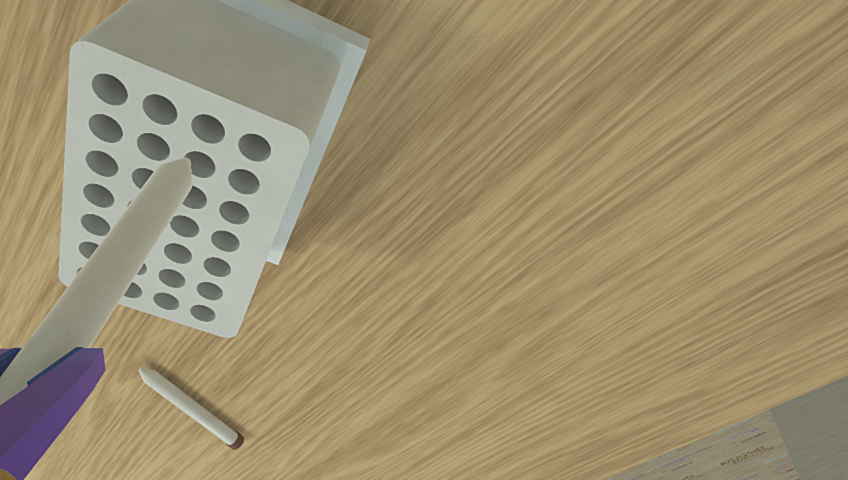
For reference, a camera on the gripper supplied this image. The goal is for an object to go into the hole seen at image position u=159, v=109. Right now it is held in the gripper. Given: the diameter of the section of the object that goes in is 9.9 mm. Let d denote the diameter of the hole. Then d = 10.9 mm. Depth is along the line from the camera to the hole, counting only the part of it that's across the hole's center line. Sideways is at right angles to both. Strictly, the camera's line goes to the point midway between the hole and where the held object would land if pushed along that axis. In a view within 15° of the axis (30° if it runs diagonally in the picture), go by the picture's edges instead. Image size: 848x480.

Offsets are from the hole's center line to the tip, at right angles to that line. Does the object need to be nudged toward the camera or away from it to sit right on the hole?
Away from it

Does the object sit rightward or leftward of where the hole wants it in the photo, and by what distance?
Rightward, 14 mm

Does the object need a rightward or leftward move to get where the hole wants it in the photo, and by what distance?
Leftward, 14 mm
